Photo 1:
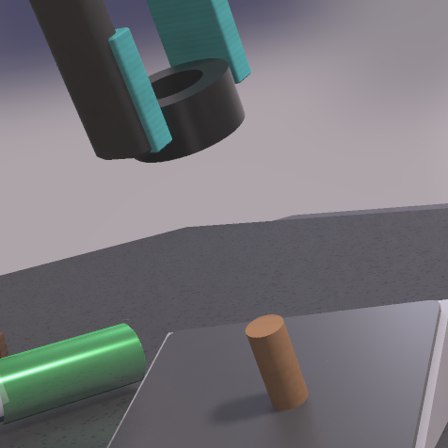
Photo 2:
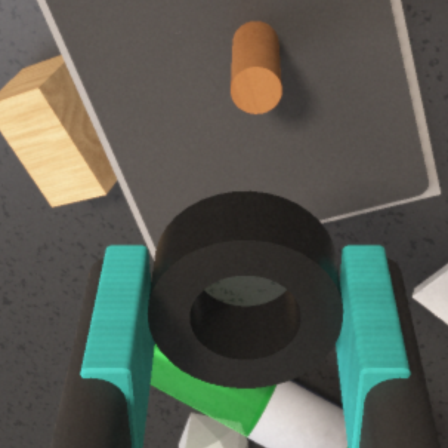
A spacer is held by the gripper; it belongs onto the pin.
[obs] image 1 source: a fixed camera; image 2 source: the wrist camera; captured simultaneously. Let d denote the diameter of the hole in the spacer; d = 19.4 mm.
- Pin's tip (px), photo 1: (264, 325)
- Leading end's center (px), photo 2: (245, 266)
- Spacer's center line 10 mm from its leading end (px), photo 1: (176, 101)
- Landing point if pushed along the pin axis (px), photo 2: (246, 108)
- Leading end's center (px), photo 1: (188, 134)
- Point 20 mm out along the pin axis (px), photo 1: (245, 271)
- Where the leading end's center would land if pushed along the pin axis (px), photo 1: (255, 320)
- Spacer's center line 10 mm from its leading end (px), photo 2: (245, 301)
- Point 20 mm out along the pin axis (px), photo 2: (256, 130)
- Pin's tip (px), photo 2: (256, 90)
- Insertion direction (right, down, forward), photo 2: [0.01, -0.58, 0.81]
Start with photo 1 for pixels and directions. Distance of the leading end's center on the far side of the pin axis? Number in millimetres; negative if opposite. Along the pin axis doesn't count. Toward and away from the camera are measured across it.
5
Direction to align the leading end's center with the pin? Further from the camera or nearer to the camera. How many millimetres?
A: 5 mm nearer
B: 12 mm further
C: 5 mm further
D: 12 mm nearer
A
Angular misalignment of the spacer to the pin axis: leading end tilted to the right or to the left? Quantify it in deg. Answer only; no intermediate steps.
1 degree right
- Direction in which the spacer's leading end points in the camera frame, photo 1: [0.31, 0.80, 0.52]
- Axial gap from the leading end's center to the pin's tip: 64 mm
